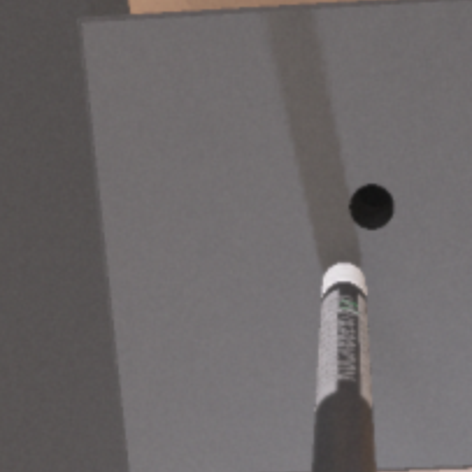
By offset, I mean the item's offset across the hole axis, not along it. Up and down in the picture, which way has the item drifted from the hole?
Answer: Down

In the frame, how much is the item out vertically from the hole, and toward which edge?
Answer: 12 mm, toward the bottom edge

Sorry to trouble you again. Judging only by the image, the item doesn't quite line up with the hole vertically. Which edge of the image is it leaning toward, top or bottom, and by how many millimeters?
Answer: Bottom, 12 mm

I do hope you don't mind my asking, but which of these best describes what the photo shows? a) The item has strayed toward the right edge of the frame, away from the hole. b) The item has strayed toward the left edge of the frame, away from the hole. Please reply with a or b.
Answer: b

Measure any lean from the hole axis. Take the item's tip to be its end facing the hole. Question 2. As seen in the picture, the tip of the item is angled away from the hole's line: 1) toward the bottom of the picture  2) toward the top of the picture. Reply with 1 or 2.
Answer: 2

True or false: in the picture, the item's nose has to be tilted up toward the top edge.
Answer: False

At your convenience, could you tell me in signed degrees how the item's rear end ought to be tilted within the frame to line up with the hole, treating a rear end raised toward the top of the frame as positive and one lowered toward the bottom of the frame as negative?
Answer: +6°

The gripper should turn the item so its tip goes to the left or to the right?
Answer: So the tip goes to the right.

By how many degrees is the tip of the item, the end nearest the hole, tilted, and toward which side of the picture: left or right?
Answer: 2° to the left
